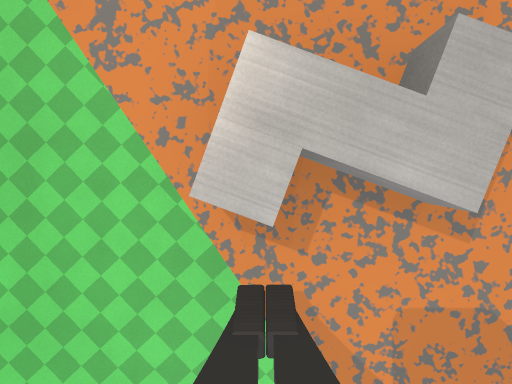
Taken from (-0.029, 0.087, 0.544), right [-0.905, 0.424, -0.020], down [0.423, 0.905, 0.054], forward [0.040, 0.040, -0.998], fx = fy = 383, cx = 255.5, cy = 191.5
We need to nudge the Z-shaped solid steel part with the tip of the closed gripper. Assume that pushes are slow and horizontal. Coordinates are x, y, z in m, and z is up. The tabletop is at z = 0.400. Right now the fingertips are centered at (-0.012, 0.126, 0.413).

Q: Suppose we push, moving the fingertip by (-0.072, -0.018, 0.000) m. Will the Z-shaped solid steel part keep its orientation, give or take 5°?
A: No.

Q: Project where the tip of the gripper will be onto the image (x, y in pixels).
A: (436, 160)

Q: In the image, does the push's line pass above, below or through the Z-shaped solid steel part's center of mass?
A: Below it

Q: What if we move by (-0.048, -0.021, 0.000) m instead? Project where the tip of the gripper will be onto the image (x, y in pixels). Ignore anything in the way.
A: (367, 182)

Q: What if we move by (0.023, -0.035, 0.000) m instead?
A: (161, 232)

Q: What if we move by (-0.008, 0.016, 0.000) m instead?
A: (304, 327)

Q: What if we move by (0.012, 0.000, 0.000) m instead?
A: (235, 309)
